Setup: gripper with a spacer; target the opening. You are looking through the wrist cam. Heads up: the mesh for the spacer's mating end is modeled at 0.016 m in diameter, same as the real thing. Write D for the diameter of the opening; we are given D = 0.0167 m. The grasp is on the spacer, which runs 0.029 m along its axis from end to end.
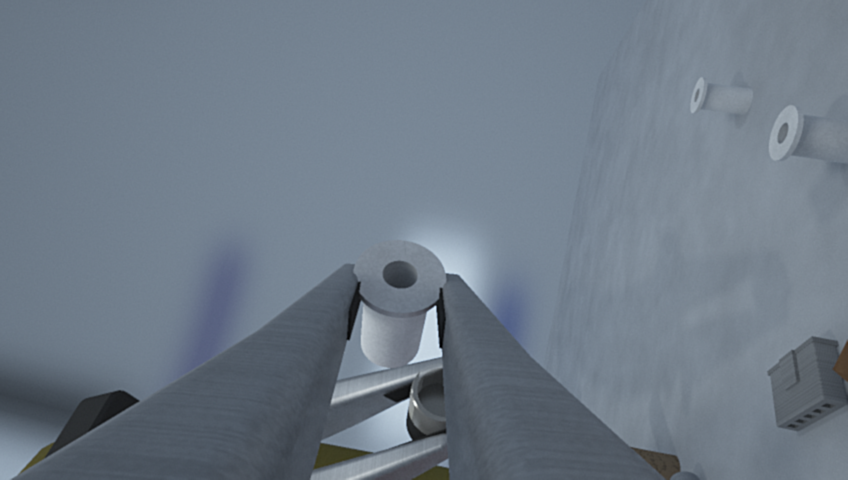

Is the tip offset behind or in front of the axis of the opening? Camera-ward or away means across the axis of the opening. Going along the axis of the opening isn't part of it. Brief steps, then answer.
Tip at (390, 341), opening at (443, 391)
Gap along the axis ≈ 28.4 mm
Pushed straight in, it lands at (385, 391)
Its miss has a component of 11.0 px toward the viewer
Scale that way ≈ 2.96 px/mm
Offset = 11.0 / 2.96 = 3.7 mm
Answer: in front
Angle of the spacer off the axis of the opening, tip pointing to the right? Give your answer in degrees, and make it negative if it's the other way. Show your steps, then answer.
Tip at (390, 341)
20 mm back along its center line: (396, 297)
If it were straight, that would be at (395, 297)
The difference has a component of 1.9 px to the right
At about 4.09 px/mm, that's 1.9 / 4.09 = 0.5 mm
Its tail end leans asin(0.5 / 20) = 1° that way, so its tip points to the left
Answer: -1
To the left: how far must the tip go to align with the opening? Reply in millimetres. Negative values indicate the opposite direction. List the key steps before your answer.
Tip at (390, 341), opening at (443, 391)
Gap along the axis ≈ 28.4 mm
Pushed straight in, it lands at (385, 391)
Its miss has a component of 57.5 px to the left
Scale that way ≈ 3.23 px/mm
Offset = 57.5 / 3.23 = 17.8 mm
Answer: -17.8
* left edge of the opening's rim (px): (417, 386)
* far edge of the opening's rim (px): (447, 368)
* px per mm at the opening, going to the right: 3.2
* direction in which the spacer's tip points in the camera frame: [-0.12, 0.67, 0.73]
